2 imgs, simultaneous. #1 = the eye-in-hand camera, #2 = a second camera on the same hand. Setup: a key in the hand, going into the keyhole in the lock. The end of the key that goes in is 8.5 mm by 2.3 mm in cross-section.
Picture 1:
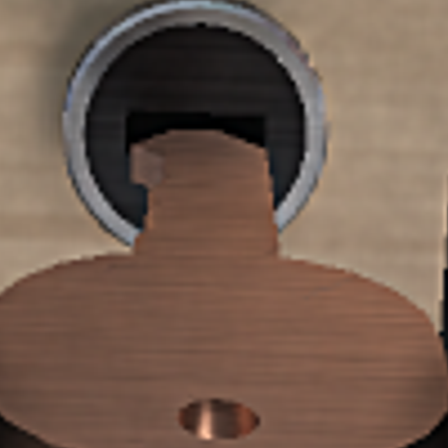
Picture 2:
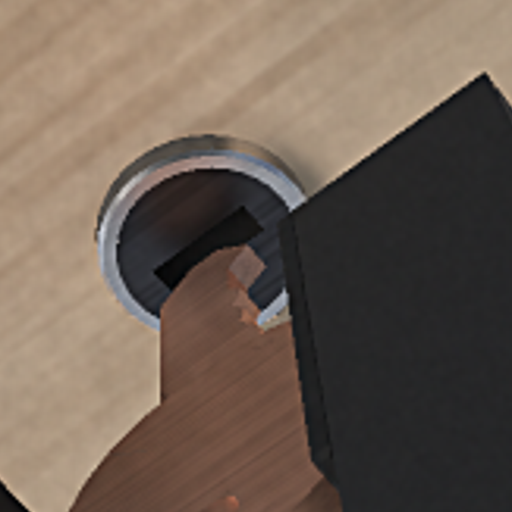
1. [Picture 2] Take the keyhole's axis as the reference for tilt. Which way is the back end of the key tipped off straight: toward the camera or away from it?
The back end is tipped toward the camera.

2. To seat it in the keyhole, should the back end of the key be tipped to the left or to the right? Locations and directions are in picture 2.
right
